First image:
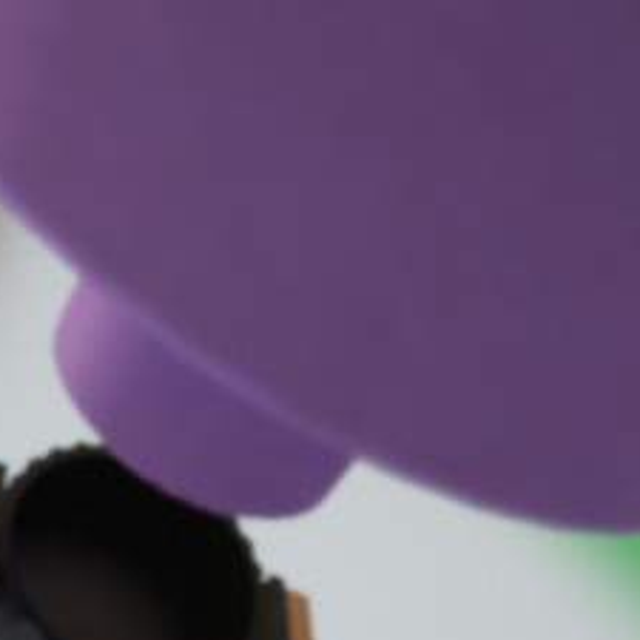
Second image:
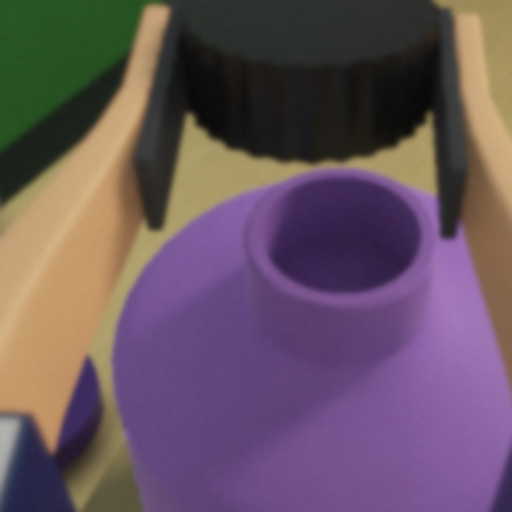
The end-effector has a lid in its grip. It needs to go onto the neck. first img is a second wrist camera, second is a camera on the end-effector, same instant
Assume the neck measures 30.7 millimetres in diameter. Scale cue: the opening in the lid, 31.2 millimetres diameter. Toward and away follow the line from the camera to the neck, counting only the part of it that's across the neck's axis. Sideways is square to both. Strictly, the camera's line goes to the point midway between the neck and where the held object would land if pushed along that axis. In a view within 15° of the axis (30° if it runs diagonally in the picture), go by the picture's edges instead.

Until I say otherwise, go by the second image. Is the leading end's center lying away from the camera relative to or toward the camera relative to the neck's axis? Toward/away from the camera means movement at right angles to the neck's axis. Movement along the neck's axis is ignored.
Away

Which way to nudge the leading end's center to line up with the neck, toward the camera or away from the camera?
Toward

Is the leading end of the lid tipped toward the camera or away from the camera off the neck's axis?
Toward

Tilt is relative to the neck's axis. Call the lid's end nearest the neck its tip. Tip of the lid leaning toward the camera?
Yes

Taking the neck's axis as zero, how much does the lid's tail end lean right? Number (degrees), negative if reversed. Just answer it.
0
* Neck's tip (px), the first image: (197, 405)
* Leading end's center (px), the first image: (138, 563)
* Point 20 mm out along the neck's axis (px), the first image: (111, 543)
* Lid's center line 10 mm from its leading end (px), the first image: (104, 606)
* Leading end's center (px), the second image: (310, 97)
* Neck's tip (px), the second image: (341, 231)
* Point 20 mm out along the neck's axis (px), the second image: (344, 135)
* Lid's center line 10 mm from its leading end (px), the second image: (310, 33)
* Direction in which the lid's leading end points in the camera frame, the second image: [-0.01, 0.84, 0.54]
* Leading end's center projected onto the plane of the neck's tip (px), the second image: (310, 215)
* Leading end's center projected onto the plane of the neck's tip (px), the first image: (242, 405)

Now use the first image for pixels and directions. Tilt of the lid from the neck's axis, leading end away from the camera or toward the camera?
Toward
